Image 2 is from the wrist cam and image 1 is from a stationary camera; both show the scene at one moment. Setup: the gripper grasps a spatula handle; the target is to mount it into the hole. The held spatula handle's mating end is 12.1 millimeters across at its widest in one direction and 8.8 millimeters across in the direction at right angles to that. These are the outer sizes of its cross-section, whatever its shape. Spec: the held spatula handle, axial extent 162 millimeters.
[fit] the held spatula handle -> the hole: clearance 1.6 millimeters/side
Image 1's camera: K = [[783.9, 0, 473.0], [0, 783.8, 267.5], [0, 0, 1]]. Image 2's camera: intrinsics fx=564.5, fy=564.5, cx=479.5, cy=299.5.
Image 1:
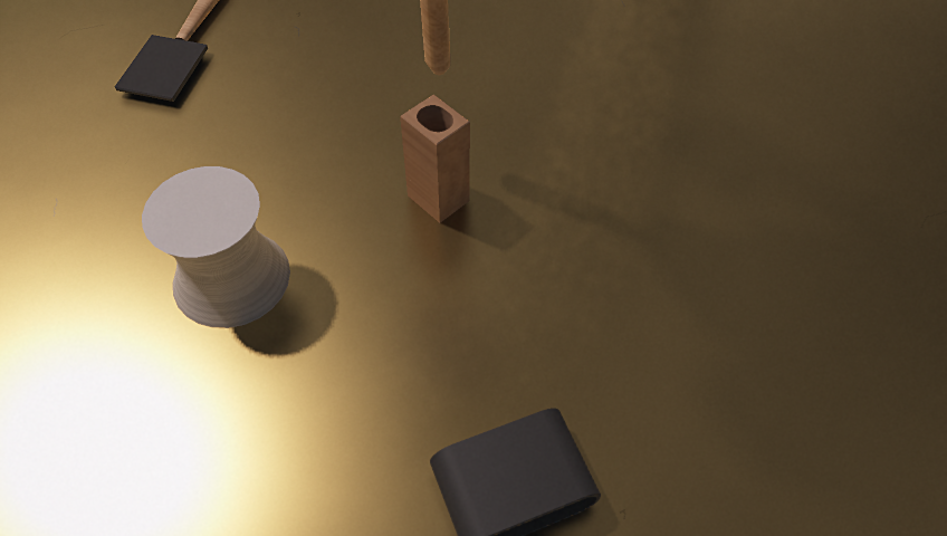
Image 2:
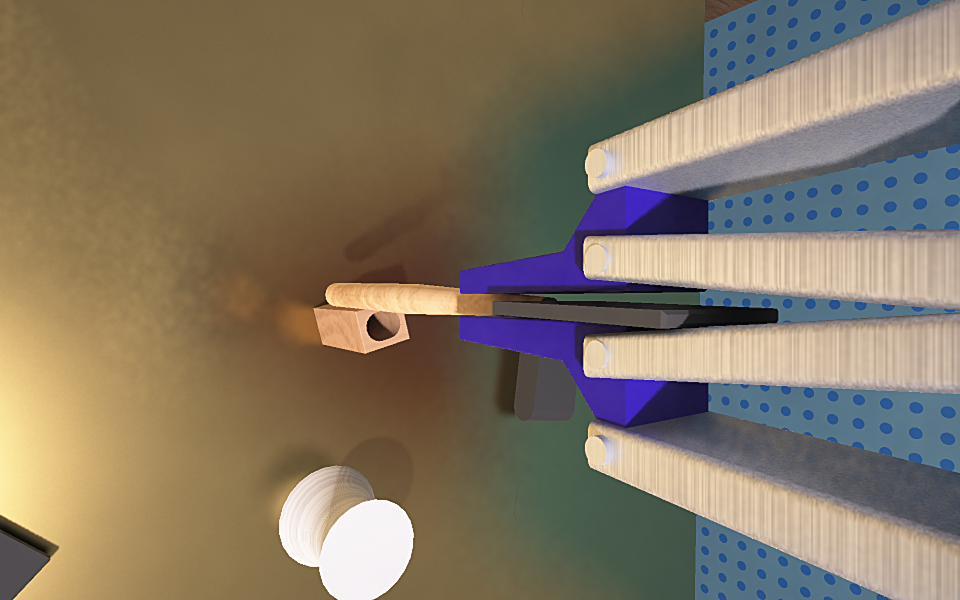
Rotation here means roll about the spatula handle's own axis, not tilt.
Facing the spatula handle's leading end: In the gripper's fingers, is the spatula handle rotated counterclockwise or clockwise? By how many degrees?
0.0 degrees
